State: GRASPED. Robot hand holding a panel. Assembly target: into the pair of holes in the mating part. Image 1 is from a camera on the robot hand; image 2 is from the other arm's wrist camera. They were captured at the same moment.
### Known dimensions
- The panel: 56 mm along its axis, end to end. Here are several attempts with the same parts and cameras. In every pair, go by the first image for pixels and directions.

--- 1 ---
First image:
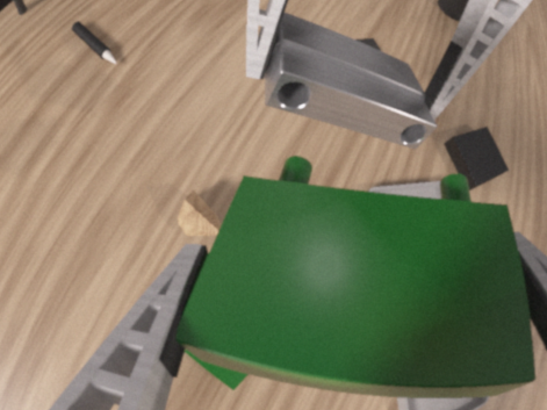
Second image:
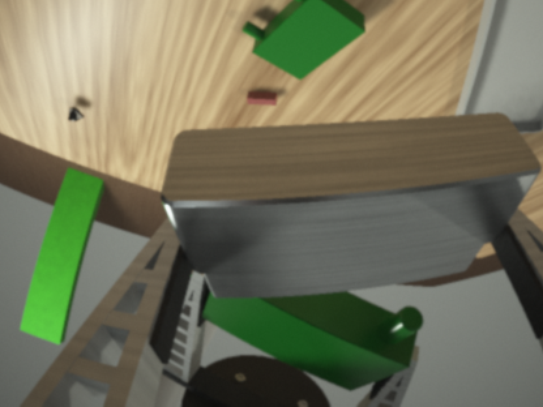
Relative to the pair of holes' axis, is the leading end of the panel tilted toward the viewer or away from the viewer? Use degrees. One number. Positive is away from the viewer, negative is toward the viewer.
12
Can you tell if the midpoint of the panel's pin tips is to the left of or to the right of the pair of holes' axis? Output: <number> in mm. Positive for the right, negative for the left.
0
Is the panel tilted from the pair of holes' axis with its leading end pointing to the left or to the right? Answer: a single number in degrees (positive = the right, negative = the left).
13
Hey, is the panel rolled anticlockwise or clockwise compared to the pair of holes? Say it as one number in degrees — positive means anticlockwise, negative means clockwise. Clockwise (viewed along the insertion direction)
28
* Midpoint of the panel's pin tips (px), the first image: (377, 174)
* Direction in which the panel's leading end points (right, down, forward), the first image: [0.19, -0.65, 0.74]

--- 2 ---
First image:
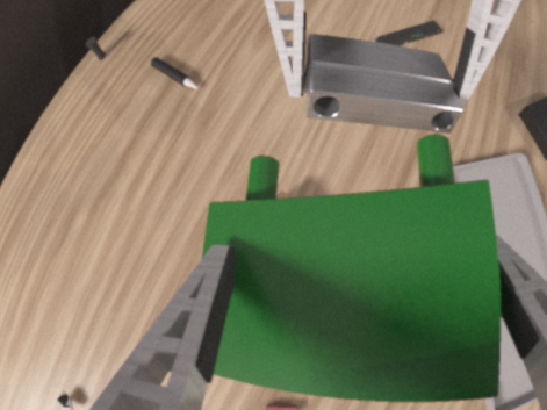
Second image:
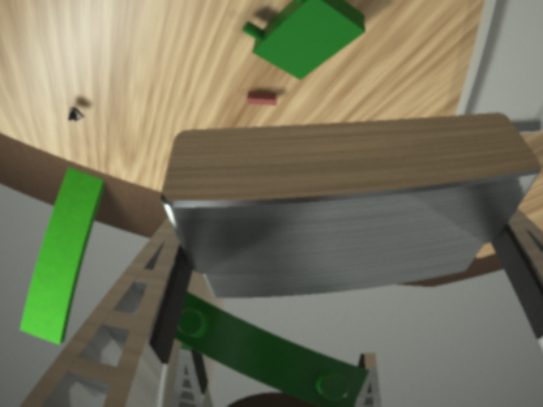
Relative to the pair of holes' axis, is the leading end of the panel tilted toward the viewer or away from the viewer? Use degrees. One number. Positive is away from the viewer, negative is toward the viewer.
-14
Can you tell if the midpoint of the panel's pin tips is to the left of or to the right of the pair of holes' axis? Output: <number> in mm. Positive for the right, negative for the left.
-15
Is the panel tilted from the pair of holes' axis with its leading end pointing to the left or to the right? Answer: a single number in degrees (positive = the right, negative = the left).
6
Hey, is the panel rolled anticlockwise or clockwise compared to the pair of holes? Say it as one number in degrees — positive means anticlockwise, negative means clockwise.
28
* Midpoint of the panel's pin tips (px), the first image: (343, 151)
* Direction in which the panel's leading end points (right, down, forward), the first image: [0.05, -0.90, 0.44]

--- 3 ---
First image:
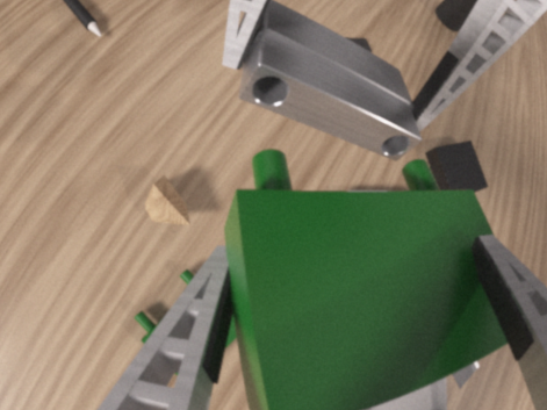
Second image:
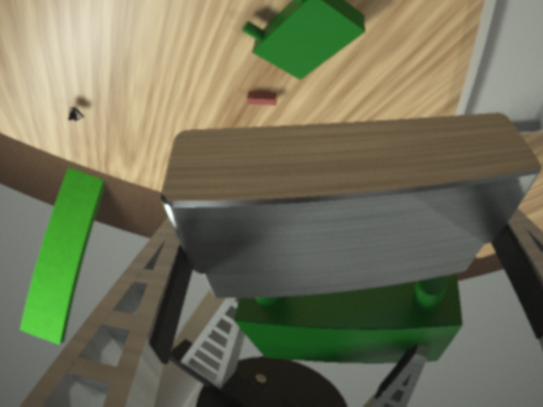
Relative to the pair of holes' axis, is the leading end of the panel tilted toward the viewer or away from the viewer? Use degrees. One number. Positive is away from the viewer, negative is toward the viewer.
-4
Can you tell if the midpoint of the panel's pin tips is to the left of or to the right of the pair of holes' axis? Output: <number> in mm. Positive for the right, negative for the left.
1
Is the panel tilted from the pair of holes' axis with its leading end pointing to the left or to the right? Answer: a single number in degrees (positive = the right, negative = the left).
-8
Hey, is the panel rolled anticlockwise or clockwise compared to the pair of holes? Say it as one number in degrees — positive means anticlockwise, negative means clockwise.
12
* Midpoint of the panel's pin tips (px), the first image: (350, 162)
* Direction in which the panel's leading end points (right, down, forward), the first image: [-0.20, -0.78, 0.60]

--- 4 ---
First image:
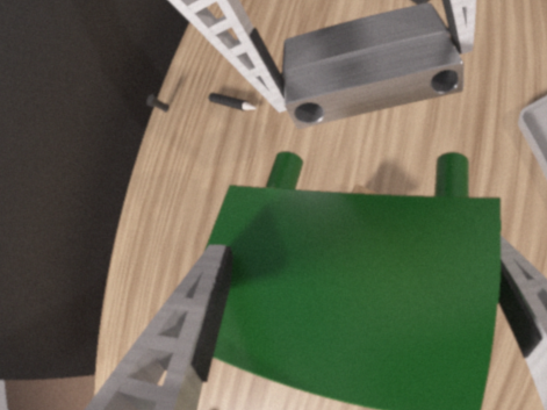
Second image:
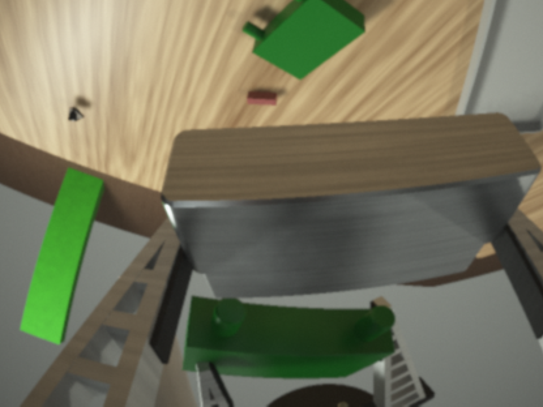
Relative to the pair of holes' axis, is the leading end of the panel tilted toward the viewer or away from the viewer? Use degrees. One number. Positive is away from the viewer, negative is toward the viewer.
-2
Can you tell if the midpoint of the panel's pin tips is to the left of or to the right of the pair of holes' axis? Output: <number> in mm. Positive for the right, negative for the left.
-6
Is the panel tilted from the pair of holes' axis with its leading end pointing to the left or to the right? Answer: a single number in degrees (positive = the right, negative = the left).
16
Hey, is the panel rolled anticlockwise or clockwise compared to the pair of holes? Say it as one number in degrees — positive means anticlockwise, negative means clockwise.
2
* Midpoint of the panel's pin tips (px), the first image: (366, 158)
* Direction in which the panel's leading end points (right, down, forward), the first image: [0.24, -0.82, 0.51]

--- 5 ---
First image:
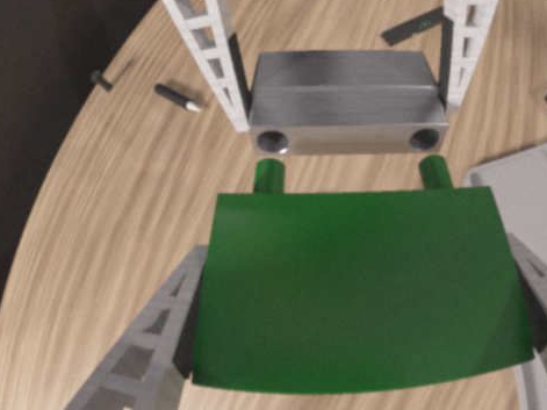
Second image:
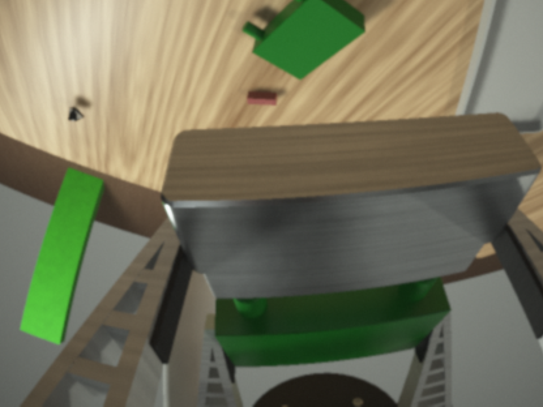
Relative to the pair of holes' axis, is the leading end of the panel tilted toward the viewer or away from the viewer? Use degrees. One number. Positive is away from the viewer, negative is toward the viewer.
0
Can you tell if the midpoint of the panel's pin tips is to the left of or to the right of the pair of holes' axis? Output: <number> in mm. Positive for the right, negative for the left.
0
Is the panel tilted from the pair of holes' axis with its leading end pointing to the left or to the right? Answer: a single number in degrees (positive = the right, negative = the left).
0
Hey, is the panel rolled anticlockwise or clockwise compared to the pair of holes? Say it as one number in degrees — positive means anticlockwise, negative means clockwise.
0
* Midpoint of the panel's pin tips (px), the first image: (353, 164)
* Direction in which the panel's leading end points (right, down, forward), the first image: [0.00, -0.76, 0.65]

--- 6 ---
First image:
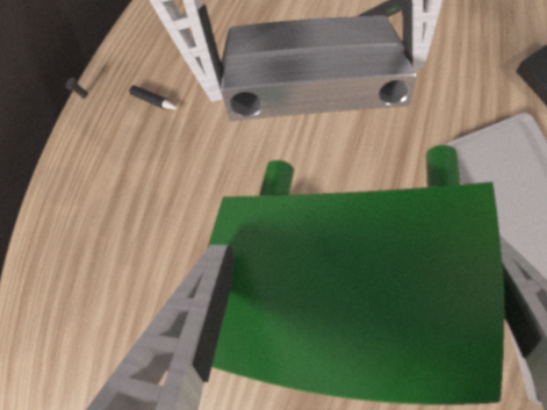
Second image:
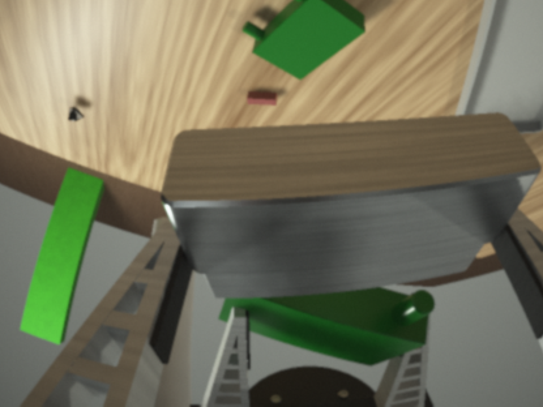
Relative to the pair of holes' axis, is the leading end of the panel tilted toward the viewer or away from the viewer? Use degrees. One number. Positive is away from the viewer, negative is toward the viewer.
-2
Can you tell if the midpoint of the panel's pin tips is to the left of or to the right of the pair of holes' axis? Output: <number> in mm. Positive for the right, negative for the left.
6
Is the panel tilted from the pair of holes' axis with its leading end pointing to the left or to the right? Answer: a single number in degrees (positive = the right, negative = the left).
15
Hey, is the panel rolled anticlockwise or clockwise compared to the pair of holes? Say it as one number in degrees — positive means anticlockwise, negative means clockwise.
19
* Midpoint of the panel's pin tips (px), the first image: (356, 160)
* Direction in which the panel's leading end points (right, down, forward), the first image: [0.15, -0.81, 0.57]
